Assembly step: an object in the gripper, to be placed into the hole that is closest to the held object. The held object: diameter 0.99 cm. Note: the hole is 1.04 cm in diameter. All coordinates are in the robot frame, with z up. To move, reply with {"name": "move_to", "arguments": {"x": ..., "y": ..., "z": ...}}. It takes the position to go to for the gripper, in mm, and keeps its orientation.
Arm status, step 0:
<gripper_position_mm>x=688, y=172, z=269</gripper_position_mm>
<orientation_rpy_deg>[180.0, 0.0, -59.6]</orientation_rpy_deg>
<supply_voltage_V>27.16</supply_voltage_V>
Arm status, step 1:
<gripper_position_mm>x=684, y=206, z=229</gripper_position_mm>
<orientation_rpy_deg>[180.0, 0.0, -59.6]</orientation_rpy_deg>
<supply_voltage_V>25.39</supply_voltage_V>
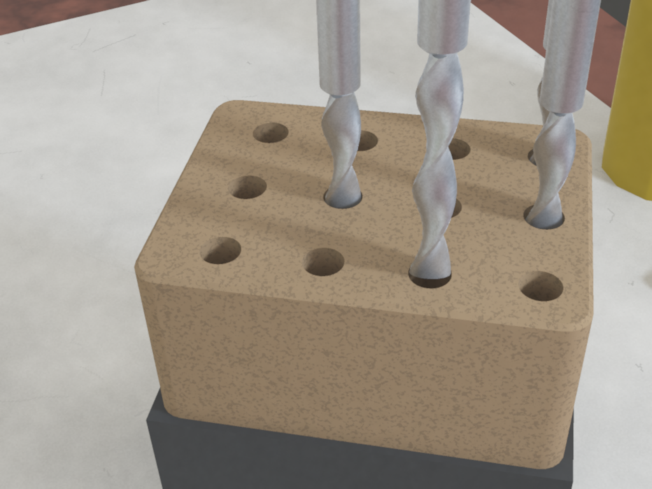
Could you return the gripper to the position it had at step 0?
{"name": "move_to", "arguments": {"x": 688, "y": 172, "z": 269}}

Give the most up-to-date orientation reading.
[180.0, 0.0, -59.6]

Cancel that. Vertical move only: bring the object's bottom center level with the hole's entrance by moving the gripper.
{"name": "move_to", "arguments": {"x": 684, "y": 206, "z": 229}}
